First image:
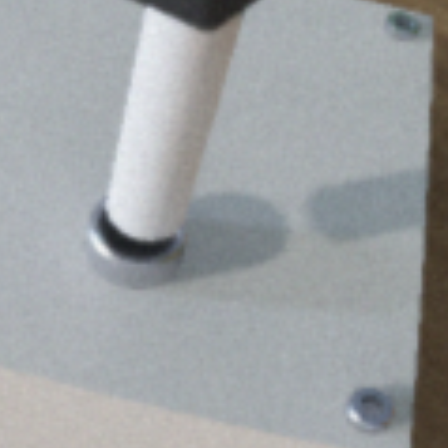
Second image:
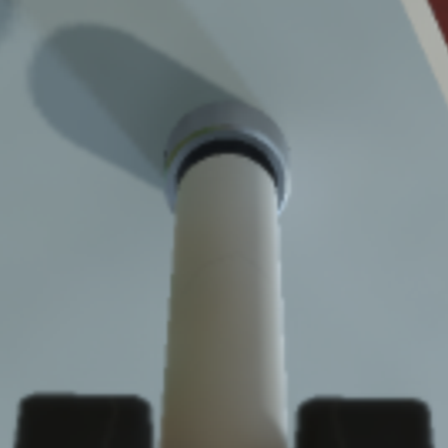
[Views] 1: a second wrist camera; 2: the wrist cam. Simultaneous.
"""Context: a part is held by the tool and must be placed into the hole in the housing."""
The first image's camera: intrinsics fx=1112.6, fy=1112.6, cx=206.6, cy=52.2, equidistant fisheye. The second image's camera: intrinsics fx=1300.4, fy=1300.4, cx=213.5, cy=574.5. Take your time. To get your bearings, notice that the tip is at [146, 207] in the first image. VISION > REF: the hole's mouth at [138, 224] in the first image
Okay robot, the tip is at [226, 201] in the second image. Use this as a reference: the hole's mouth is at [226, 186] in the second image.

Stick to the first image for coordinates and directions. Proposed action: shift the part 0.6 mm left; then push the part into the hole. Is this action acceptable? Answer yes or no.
Yes. It's already straight, so go ahead.
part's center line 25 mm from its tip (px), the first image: [182, 63]
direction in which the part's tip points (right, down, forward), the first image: [-0.19, 0.70, 0.69]
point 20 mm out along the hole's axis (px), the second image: [224, 303]
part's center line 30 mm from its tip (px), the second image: [224, 385]
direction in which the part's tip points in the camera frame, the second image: [0.01, -0.69, 0.72]
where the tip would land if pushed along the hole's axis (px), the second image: [227, 179]
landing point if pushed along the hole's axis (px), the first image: [142, 228]
